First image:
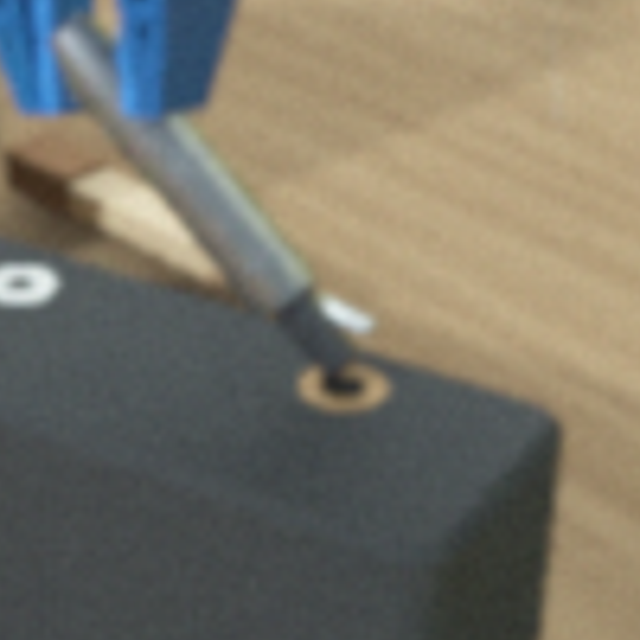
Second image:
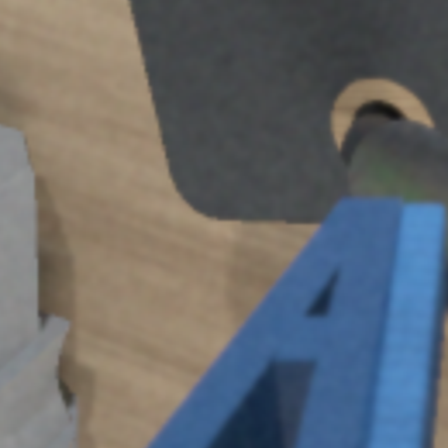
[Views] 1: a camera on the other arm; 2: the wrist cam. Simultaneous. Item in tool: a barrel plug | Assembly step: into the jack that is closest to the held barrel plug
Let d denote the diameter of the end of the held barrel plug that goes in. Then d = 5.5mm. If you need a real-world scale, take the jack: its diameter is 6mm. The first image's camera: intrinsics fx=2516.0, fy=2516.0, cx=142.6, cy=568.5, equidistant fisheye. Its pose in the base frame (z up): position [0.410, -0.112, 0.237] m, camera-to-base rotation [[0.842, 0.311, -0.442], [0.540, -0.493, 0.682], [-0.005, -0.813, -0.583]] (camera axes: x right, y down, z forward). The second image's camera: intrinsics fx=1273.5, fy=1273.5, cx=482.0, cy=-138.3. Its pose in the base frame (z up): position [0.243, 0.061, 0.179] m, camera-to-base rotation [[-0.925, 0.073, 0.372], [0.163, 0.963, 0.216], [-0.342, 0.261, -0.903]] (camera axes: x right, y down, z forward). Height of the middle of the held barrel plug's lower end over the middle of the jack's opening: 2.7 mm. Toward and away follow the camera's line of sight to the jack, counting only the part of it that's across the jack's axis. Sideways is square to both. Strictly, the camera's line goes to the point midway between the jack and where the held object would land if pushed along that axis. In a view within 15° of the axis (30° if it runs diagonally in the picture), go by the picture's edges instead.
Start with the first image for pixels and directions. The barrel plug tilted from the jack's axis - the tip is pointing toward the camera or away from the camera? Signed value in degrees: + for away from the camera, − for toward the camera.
-12

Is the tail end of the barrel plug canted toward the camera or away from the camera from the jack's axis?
away
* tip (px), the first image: (344, 366)
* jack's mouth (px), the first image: (343, 386)
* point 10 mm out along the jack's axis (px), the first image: (346, 311)
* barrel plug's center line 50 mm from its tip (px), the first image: (66, 27)
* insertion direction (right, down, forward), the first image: [0.01, 0.81, 0.58]
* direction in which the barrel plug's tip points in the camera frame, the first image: [0.63, 0.73, 0.26]
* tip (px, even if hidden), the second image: (370, 144)
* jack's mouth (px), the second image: (382, 130)
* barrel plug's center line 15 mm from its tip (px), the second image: (415, 185)
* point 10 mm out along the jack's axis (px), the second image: (332, 186)
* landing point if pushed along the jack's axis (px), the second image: (382, 130)
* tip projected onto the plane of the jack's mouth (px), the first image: (343, 386)
